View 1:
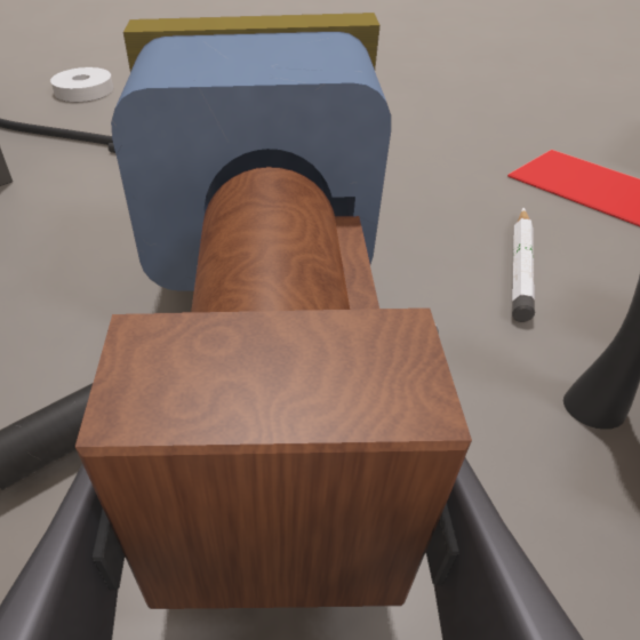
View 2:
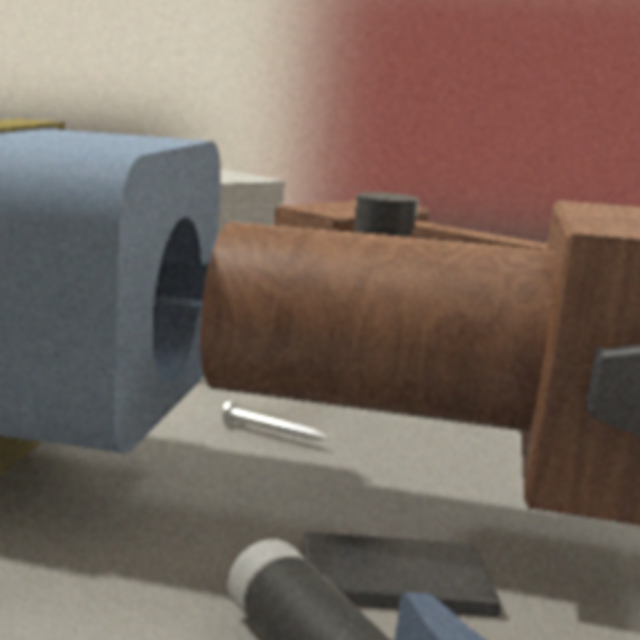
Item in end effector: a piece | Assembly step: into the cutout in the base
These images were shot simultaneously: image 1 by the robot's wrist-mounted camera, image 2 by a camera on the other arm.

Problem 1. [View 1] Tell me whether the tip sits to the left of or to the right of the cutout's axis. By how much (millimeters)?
0 mm
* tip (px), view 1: (269, 234)
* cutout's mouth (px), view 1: (268, 215)
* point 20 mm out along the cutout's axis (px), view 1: (269, 249)
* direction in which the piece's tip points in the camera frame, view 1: [0.00, -0.76, 0.65]
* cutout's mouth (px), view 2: (178, 301)
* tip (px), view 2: (223, 306)
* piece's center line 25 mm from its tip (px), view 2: (324, 318)
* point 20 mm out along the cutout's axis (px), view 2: (257, 310)
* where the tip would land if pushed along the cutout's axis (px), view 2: (178, 301)
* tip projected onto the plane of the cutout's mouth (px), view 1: (268, 215)
